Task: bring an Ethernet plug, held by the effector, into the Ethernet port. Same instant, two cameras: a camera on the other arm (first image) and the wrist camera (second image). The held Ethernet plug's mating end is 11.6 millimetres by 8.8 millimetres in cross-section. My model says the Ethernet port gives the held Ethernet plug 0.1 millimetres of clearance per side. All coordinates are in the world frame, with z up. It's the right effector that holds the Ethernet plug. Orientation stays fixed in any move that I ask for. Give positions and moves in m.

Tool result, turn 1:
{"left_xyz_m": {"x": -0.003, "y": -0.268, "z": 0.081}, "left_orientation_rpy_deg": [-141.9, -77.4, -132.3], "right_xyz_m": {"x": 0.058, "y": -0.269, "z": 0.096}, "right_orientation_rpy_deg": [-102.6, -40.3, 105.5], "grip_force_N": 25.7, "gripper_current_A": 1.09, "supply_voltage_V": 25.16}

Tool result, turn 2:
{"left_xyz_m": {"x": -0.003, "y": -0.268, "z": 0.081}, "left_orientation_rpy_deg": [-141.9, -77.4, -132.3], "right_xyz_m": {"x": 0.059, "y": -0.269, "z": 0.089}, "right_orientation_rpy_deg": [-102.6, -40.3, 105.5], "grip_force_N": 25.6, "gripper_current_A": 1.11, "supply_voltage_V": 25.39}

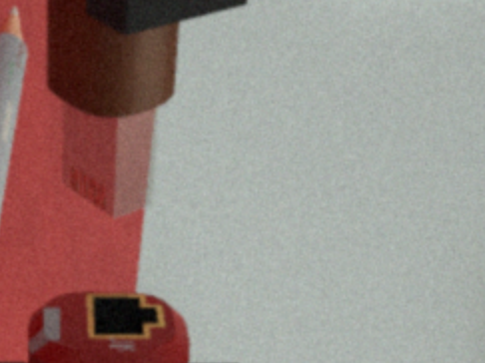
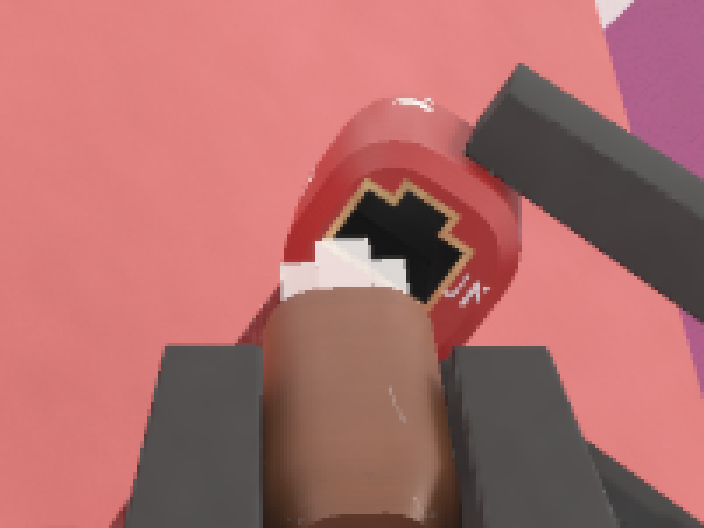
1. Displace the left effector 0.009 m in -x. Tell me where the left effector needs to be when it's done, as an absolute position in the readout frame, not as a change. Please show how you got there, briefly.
Now at {"x": -0.003, "y": -0.268, "z": 0.081}
Move by {"x": -0.009, "y": 0.000, "z": 0.000}
x: -0.003 - 0.009 = -0.012
y: -0.268 + 0.000 = -0.268
z: 0.081 + 0.000 = 0.081
So: {"x": -0.012, "y": -0.268, "z": 0.081}
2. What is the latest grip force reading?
25.6 N
